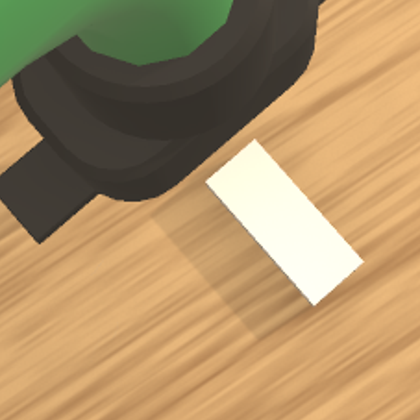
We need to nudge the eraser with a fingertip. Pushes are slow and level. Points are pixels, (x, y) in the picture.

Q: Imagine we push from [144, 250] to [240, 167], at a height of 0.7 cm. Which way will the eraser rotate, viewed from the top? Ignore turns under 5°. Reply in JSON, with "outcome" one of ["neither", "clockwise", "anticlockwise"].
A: {"outcome": "clockwise"}
